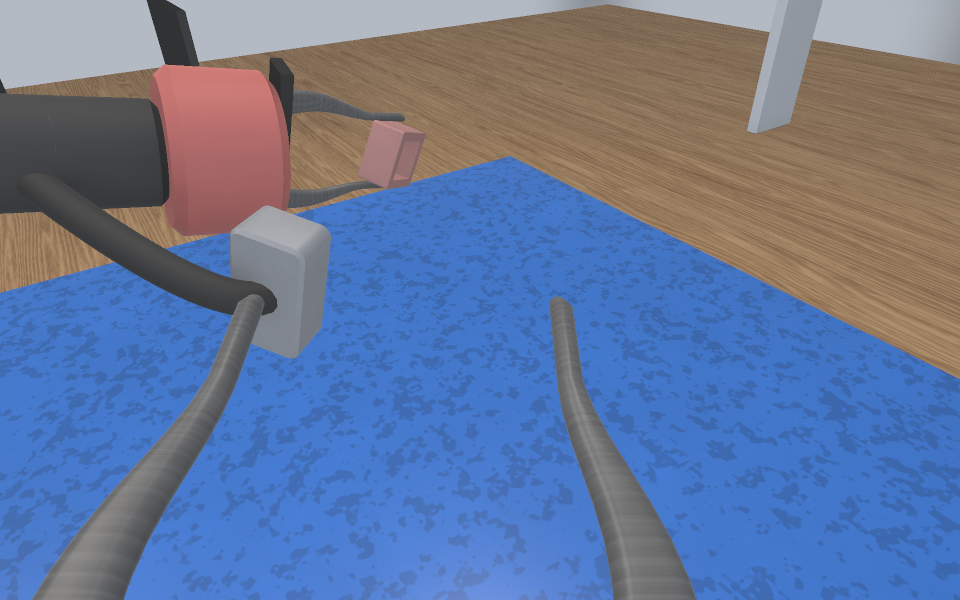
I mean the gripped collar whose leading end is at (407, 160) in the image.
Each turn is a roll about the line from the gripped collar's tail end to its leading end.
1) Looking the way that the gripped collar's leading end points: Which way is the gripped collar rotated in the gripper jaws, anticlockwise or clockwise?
anticlockwise
